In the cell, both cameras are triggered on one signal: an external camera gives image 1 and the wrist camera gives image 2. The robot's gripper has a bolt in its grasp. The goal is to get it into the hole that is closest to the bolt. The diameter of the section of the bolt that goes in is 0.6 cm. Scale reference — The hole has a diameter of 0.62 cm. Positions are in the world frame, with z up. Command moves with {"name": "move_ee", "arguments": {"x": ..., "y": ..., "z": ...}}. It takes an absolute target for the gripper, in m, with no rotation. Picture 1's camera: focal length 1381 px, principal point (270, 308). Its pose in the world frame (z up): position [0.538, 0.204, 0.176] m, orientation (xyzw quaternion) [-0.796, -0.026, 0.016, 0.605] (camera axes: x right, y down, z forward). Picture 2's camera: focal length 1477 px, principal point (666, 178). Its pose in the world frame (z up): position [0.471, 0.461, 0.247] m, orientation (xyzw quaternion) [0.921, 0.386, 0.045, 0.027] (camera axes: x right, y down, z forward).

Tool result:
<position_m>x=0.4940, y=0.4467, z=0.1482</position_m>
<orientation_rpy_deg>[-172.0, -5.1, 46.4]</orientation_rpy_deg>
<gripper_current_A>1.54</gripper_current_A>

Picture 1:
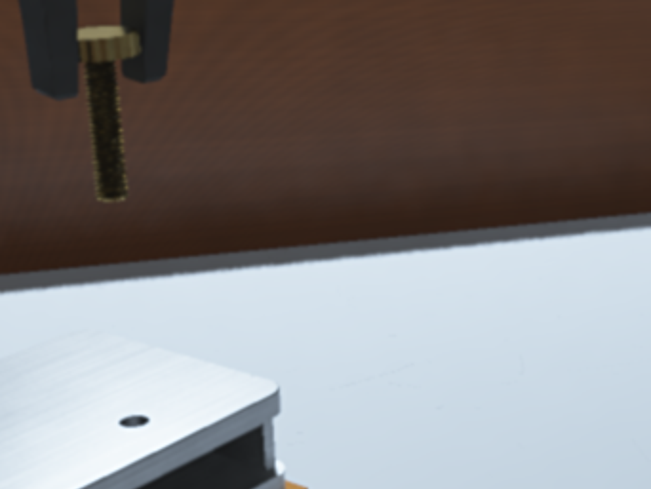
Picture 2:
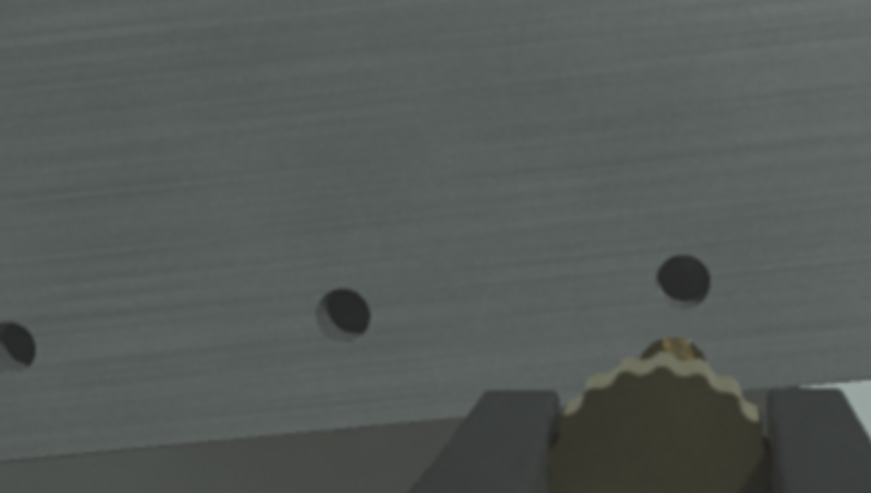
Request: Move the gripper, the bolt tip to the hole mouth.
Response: {"name": "move_ee", "arguments": {"x": 0.4966, "y": 0.4499, "z": 0.1040}}
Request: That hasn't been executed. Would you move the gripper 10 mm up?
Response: {"name": "move_ee", "arguments": {"x": 0.4940, "y": 0.4467, "z": 0.1582}}
